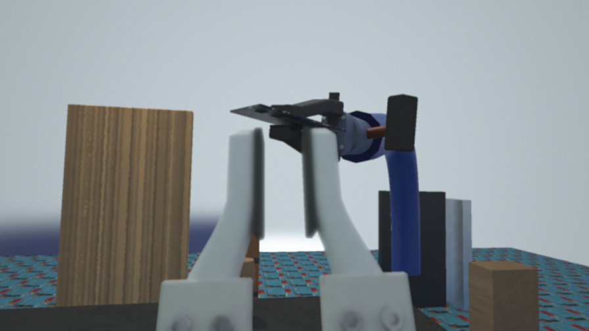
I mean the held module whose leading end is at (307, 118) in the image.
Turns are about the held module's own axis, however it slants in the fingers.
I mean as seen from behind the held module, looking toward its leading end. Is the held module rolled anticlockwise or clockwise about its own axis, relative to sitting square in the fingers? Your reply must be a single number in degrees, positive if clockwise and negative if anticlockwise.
-8.6
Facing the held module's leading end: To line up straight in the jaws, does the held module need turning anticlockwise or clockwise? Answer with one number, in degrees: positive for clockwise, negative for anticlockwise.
-8.6
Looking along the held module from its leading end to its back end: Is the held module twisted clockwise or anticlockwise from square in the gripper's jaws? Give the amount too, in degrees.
Clockwise, 8.6 degrees
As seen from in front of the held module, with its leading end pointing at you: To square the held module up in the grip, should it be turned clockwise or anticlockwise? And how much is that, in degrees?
Anticlockwise, 8.6 degrees
